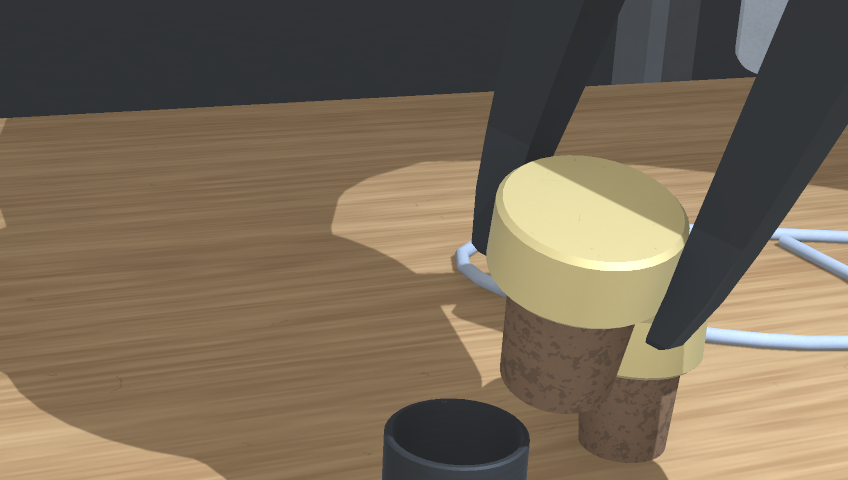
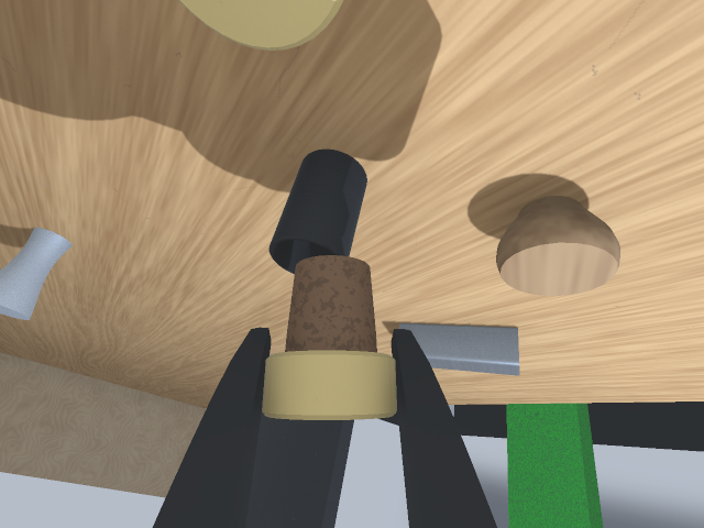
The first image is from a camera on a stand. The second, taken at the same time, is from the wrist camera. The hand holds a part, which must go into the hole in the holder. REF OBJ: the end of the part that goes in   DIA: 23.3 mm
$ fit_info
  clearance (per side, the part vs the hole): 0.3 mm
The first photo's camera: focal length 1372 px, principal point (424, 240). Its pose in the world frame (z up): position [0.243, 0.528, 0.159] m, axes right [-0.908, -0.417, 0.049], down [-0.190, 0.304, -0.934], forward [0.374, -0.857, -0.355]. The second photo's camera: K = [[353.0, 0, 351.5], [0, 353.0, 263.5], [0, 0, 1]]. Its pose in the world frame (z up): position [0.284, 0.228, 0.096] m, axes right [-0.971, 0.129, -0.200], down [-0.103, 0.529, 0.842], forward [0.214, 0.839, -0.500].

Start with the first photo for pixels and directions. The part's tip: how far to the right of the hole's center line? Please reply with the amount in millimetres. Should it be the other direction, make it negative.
17
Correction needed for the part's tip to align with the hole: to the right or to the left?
left
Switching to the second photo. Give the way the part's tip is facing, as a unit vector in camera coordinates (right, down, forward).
[0.00, -0.94, 0.33]
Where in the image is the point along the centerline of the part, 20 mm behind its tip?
(331, 341)
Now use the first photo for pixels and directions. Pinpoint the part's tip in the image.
(556, 374)
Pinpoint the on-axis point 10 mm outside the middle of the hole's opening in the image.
(460, 381)
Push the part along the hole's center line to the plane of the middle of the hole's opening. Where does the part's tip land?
(551, 419)
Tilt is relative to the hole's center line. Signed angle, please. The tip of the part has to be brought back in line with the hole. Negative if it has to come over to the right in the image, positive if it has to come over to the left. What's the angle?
-5.0°
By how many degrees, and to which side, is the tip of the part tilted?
5.0° to the left
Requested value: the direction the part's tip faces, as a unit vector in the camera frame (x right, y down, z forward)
[-0.11, 0.80, 0.59]
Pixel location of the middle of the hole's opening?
(457, 431)
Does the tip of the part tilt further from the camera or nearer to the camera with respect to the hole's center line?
further
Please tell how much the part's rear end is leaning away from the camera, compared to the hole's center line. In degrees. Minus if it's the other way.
-15.2
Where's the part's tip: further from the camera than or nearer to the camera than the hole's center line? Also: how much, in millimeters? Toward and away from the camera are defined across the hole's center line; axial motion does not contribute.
further, 8 mm
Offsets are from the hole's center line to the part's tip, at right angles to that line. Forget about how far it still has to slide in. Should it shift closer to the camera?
Yes
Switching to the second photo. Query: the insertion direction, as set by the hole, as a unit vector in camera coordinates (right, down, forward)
[0.20, -0.84, 0.50]
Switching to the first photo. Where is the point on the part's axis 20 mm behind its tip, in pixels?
(575, 289)
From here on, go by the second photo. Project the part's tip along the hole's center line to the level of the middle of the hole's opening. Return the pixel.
(340, 241)
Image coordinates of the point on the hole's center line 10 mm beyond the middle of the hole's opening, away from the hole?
(298, 287)
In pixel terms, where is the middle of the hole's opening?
(307, 261)
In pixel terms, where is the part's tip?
(333, 268)
